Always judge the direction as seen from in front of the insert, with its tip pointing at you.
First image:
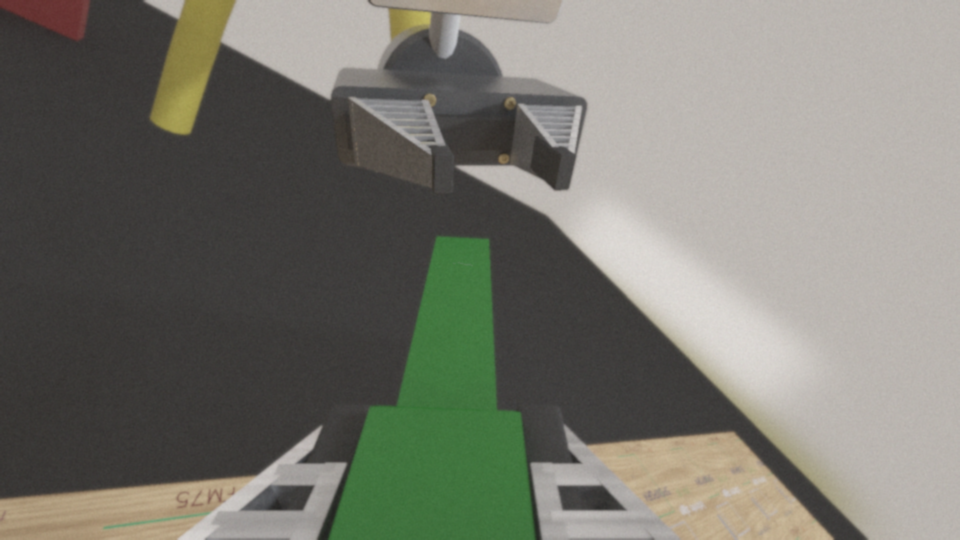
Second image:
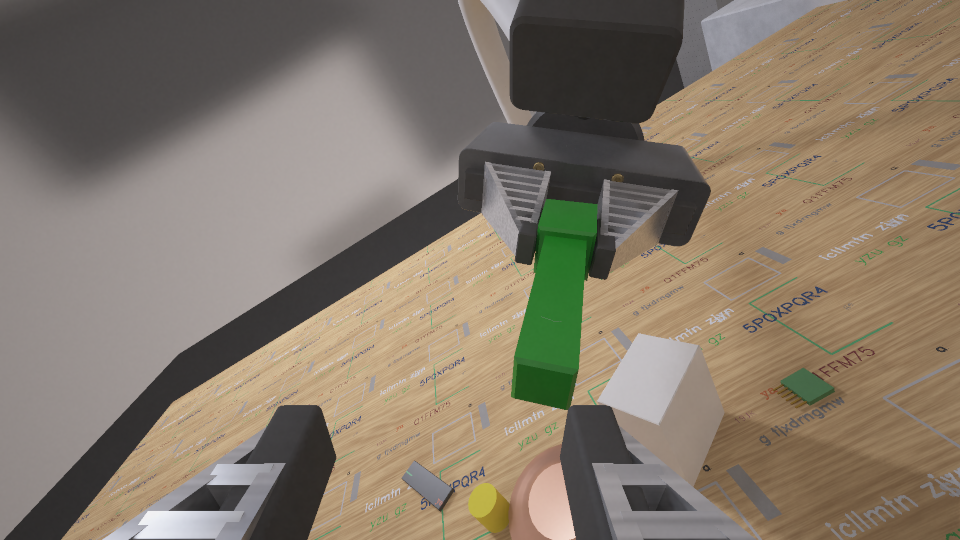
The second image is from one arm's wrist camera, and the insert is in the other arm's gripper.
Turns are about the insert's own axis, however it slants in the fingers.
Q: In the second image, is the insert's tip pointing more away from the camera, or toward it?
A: toward

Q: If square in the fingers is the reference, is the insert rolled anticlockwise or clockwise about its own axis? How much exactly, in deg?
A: 3° anticlockwise
